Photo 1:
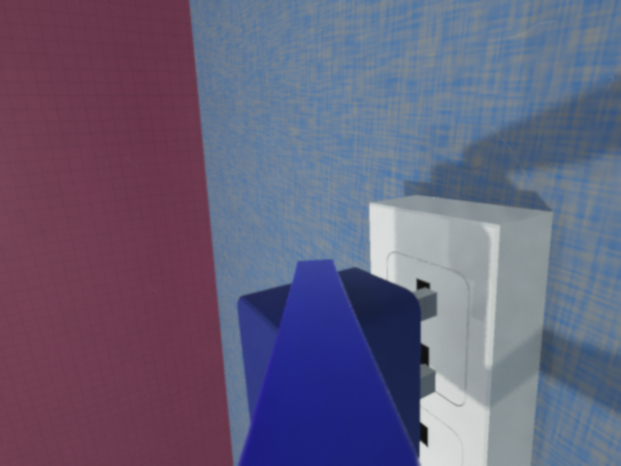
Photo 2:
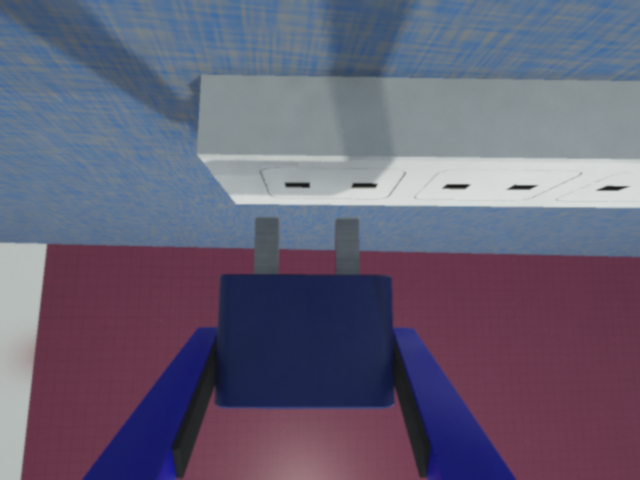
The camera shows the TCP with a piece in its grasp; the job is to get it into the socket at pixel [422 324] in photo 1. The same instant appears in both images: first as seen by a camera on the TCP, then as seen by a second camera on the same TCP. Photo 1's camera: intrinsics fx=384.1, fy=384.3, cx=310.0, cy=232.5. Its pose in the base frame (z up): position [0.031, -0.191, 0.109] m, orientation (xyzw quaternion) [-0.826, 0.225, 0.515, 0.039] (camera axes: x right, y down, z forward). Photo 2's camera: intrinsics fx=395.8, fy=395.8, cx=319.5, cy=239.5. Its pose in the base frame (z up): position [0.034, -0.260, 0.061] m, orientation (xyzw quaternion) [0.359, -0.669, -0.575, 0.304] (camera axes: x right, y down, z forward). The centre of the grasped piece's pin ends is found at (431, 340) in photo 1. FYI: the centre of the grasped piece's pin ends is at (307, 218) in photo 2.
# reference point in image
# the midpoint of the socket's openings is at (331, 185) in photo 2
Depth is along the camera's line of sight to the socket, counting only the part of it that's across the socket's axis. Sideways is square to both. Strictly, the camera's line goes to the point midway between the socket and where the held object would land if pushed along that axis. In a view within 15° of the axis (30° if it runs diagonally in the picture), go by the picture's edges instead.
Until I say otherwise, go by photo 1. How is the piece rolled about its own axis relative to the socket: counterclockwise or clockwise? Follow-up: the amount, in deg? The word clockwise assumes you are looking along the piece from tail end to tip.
0.0°

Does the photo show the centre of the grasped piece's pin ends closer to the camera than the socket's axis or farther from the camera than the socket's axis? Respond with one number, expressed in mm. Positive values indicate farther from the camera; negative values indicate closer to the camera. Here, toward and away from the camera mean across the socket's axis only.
-18.7

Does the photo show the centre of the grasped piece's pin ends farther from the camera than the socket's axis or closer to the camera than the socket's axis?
closer
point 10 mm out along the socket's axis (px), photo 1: (399, 333)
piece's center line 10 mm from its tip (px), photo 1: (403, 351)
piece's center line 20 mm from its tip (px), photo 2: (306, 290)
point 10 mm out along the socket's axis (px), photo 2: (331, 215)
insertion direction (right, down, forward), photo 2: [0.01, -0.99, 0.15]
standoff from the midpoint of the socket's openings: 14.9 mm
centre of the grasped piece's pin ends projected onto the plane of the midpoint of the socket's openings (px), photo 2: (307, 167)
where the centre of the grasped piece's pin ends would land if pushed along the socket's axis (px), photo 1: (470, 324)
